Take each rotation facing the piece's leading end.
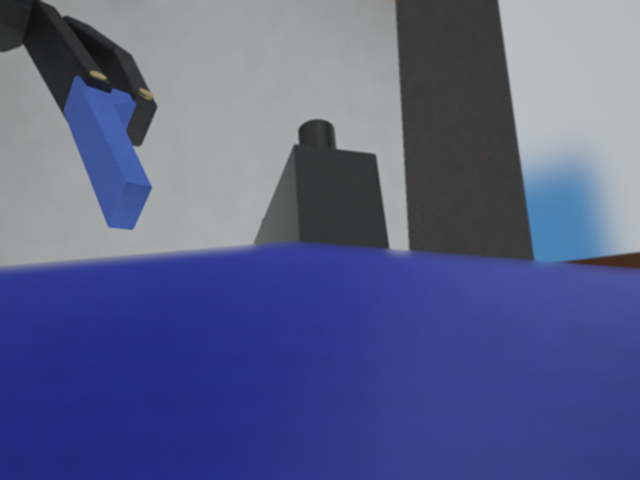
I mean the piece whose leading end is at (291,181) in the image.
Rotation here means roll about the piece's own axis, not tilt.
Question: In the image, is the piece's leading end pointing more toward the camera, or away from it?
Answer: away
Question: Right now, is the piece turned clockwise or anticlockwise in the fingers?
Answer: anticlockwise
